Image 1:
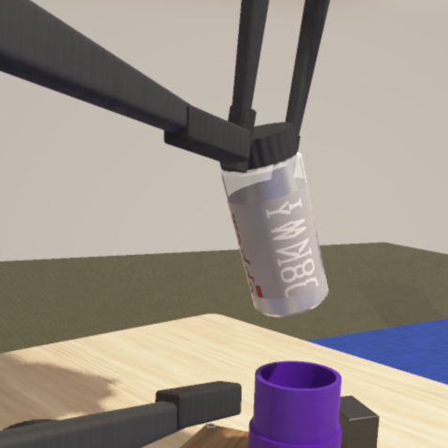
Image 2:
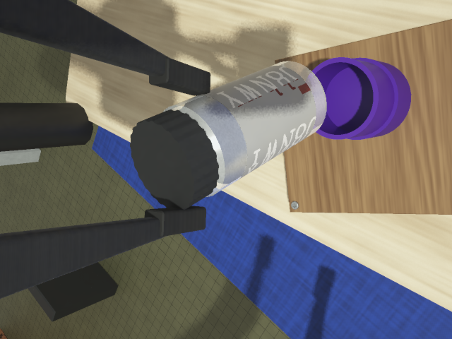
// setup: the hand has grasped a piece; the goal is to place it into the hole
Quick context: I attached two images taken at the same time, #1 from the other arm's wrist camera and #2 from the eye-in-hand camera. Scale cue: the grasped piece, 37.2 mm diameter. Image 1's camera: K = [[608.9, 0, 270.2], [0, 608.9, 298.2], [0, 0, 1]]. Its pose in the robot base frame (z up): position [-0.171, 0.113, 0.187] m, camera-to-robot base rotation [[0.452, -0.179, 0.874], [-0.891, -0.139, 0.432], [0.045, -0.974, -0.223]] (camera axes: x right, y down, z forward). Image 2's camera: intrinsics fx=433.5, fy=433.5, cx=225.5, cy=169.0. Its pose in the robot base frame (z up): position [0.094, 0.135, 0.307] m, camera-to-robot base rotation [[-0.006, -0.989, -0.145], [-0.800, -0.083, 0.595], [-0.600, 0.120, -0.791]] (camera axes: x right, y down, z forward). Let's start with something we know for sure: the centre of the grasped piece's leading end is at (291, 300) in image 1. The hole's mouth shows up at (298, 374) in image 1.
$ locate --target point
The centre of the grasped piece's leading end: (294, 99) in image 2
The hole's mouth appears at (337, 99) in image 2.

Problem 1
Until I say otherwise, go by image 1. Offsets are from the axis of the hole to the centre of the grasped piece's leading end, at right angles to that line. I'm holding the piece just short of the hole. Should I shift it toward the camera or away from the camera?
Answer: I should shift it toward the camera.
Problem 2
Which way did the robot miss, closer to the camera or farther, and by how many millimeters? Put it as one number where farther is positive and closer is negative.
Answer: +2 mm
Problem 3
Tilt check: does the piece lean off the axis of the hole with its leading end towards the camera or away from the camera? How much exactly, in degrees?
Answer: 12.8 degrees away
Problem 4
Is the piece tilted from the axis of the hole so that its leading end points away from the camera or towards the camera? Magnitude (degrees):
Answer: 12.8 degrees away
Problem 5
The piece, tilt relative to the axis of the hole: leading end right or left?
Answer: right
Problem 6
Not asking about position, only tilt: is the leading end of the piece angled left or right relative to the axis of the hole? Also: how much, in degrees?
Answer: 14.3 degrees right
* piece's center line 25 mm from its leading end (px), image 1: (281, 254)
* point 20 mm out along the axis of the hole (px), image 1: (300, 336)
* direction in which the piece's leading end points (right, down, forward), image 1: [0.22, 0.89, 0.41]
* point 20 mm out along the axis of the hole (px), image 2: (321, 98)
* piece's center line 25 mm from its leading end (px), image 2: (262, 115)
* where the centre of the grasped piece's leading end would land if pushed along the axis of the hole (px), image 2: (327, 99)
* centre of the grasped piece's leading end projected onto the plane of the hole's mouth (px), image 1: (287, 372)
